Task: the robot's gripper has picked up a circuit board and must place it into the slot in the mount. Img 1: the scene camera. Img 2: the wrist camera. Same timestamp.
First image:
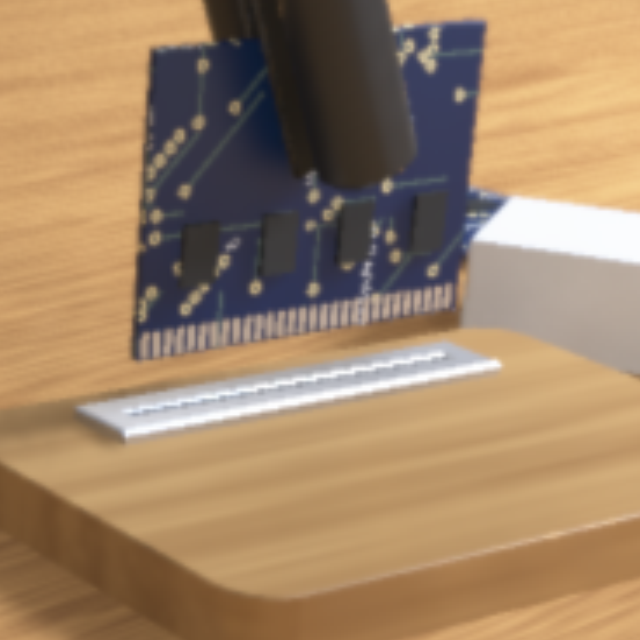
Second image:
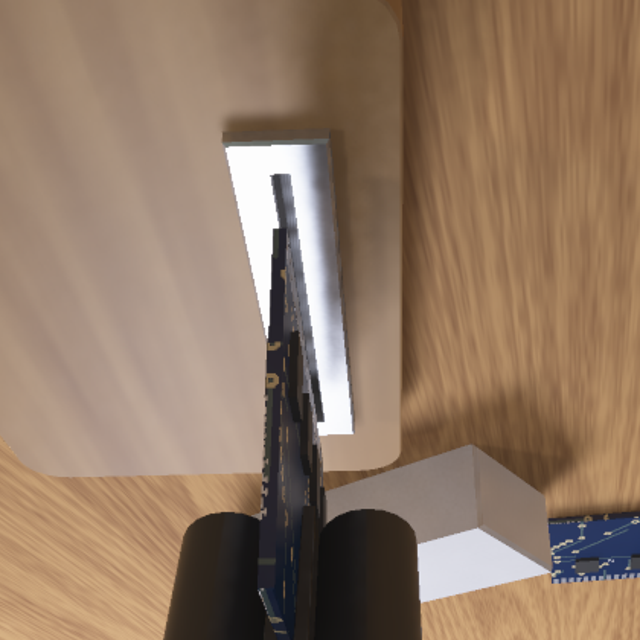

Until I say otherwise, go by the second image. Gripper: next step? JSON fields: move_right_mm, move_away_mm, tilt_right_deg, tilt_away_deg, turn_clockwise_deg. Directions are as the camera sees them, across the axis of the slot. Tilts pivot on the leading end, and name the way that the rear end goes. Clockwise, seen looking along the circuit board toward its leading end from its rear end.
{"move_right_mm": -0.1, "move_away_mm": 0.0, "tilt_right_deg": 0, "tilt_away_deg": 0, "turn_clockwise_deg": 0}
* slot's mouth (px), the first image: (295, 383)
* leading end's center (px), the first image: (299, 333)
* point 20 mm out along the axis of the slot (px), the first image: (307, 248)
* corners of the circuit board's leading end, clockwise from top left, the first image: (135, 358), (443, 307), (451, 309), (142, 361)
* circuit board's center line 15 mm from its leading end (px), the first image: (308, 231)
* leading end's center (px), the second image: (302, 366)
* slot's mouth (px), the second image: (302, 321)
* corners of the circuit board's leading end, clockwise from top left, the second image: (273, 232), (287, 231), (322, 457), (313, 458)
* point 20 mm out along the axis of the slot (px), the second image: (300, 445)
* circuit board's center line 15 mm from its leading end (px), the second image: (300, 461)
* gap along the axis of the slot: 7.5 mm
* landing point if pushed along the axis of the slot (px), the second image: (303, 321)
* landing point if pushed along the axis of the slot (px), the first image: (295, 383)
